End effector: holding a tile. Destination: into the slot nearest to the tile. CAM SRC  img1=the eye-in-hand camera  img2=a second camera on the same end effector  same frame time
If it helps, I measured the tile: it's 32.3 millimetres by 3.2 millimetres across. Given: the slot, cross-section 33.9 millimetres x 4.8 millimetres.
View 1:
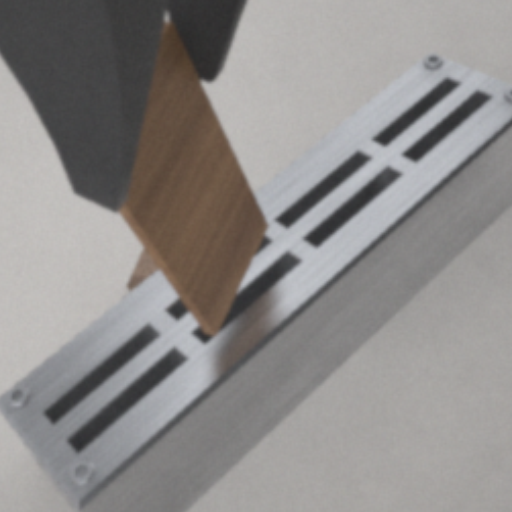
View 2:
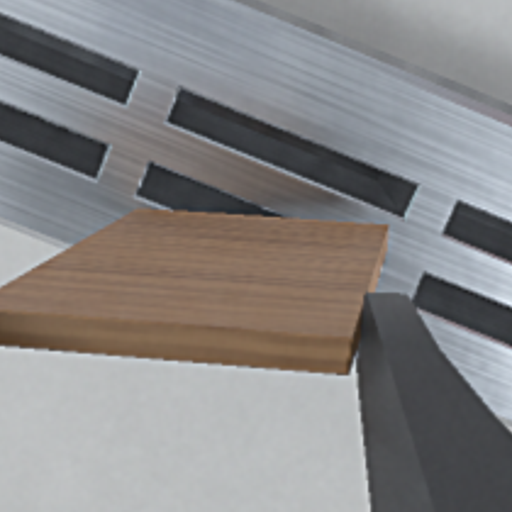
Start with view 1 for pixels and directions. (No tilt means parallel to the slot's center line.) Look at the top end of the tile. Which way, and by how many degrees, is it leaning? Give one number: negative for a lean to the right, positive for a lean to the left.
+9°
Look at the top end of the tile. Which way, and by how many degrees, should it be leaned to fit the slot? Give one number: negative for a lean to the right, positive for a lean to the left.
-9°
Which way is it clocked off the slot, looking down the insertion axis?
Counterclockwise
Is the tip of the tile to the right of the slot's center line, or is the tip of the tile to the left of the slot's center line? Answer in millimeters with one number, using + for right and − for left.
-1.4
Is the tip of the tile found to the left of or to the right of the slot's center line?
Left
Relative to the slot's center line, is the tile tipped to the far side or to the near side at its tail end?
Near side
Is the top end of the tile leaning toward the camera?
Yes
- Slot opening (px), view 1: [247, 296]
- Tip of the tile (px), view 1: [237, 278]
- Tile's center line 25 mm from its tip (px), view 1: [206, 223]
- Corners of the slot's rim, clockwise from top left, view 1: [192, 332], [288, 251], [301, 260], [204, 343]
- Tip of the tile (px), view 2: [261, 228]
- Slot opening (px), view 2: [261, 227]
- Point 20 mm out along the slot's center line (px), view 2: [269, 260]
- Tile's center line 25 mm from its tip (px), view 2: [233, 257]
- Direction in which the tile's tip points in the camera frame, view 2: [0.20, -0.19, 0.96]
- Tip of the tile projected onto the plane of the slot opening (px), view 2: [258, 217]
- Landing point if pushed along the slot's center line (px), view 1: [242, 295]
